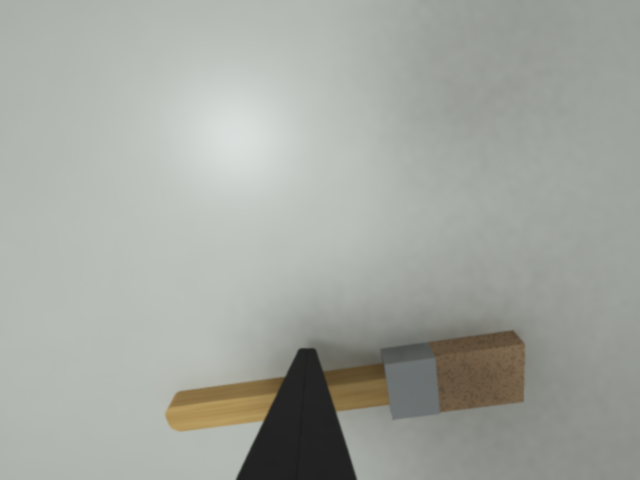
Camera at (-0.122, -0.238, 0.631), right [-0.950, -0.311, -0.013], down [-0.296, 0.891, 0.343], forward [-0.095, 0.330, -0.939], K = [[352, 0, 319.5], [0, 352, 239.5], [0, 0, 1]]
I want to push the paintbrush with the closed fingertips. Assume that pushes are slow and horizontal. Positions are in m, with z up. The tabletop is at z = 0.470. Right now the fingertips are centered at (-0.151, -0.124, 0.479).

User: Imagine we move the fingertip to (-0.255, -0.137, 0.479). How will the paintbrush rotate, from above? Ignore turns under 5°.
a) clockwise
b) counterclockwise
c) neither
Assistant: a

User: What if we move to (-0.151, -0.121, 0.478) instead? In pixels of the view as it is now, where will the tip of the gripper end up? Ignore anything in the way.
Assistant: (306, 354)
